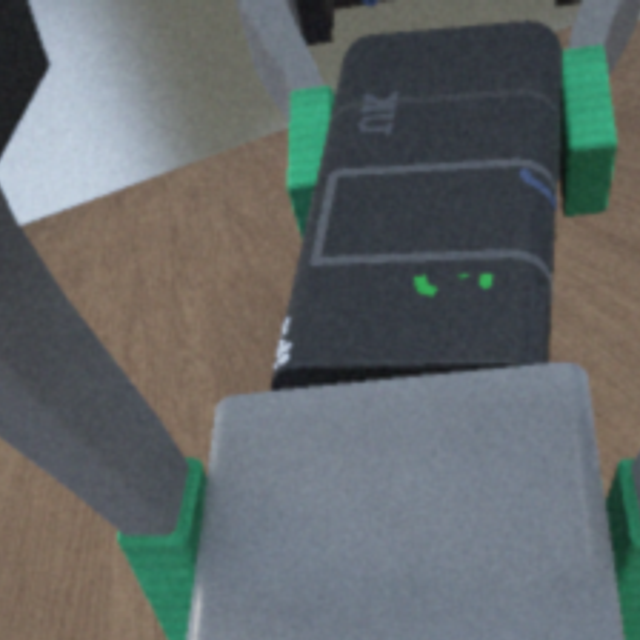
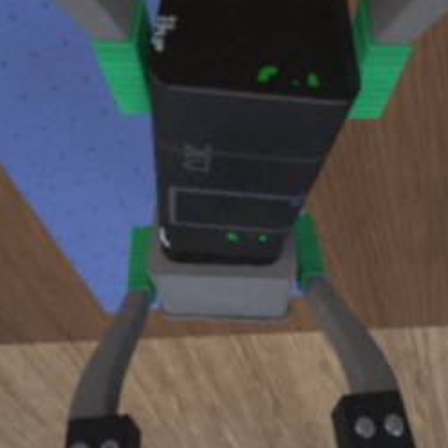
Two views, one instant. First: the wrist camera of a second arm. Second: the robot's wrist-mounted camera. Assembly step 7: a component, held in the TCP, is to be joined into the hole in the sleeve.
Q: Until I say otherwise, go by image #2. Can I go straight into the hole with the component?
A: No. Tilt the component's back end 6 degrees left, pivoting on its tip. Then slide it straight in.
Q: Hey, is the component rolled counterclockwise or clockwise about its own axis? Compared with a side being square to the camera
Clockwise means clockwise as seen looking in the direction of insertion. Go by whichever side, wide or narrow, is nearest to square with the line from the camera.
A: Counterclockwise
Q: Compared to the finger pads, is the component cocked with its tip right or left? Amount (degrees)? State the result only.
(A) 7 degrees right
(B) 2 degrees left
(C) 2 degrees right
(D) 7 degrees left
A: D
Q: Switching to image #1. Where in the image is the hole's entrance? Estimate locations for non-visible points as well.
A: (414, 499)
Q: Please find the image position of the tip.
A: (415, 459)
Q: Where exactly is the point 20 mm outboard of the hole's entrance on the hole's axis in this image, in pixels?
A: (412, 403)
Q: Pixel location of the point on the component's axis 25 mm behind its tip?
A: (429, 343)
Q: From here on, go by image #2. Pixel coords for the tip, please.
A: (224, 196)
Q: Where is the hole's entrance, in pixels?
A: (224, 208)
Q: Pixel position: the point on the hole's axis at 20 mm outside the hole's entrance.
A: (222, 178)
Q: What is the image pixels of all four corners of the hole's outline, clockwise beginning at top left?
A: (172, 158), (281, 160), (285, 267), (158, 263)
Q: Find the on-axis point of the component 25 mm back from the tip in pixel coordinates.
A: (231, 157)
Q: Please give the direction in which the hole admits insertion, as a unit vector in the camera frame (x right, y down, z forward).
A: [0.02, 0.60, 0.80]
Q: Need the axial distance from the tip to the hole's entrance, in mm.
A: 8.0
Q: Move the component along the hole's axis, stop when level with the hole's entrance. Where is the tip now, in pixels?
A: (225, 208)
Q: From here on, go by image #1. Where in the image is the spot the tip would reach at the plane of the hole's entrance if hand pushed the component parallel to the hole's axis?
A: (415, 500)
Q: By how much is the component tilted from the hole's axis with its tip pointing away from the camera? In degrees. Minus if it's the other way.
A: 2
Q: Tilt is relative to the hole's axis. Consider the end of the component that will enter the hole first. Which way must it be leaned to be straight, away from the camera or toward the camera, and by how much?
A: Toward the camera, 2°
